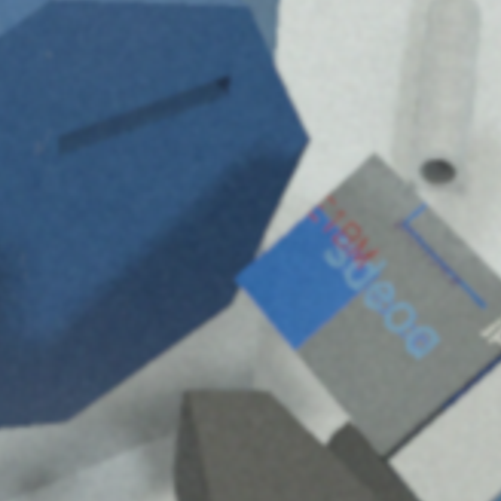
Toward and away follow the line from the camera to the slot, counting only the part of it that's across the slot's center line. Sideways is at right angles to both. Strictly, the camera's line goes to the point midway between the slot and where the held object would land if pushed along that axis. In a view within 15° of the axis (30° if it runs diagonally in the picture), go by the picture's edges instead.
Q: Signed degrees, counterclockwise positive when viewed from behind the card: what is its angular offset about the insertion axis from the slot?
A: +34
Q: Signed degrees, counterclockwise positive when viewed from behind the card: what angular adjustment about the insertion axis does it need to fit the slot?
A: -34
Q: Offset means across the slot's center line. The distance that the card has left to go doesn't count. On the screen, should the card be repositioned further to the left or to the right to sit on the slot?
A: It should be repositioned further to the left.
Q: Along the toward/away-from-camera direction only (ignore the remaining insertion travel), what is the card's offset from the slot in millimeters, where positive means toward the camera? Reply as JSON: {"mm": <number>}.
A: {"mm": -13}
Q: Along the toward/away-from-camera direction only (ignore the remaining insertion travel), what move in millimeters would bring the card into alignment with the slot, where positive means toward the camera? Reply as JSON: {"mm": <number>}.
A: {"mm": 13}
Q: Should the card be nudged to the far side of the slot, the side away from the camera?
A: No
